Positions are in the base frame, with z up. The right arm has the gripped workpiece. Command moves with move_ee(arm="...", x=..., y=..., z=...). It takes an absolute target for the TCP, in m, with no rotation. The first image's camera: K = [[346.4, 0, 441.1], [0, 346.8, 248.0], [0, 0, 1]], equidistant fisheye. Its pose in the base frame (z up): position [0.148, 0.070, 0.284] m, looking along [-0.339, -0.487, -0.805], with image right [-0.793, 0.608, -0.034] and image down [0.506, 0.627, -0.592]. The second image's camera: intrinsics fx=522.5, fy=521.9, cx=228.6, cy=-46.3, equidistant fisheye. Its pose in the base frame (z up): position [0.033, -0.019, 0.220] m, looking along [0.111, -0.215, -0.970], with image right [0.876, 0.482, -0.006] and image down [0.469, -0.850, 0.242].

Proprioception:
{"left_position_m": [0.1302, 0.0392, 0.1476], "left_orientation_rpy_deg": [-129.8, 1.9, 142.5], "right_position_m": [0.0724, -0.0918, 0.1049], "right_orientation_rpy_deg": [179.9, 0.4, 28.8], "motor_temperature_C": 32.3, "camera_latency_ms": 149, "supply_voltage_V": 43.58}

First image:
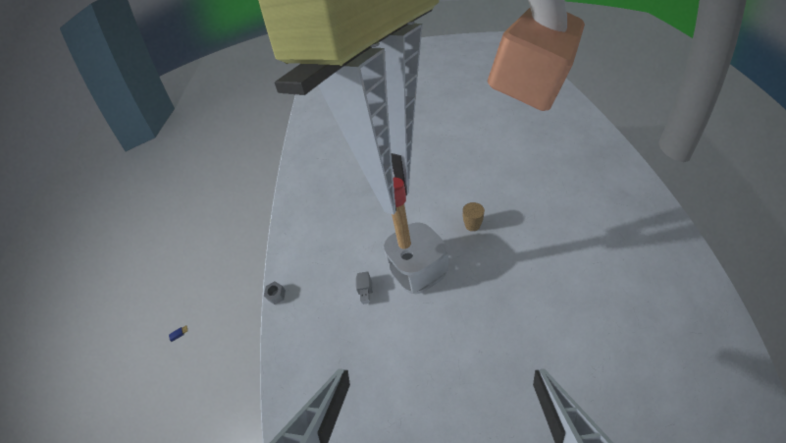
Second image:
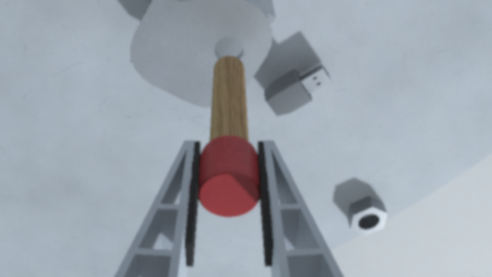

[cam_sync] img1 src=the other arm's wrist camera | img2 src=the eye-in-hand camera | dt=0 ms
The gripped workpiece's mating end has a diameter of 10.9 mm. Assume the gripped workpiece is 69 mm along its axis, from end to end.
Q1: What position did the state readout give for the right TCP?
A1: [0.0724, -0.0918, 0.1049]
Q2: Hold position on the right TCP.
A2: move_ee(arm="right", x=0.0724, y=-0.0918, z=0.1049)
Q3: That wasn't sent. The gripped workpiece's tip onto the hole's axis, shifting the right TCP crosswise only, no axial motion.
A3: move_ee(arm="right", x=0.0723, y=-0.0918, z=0.1049)
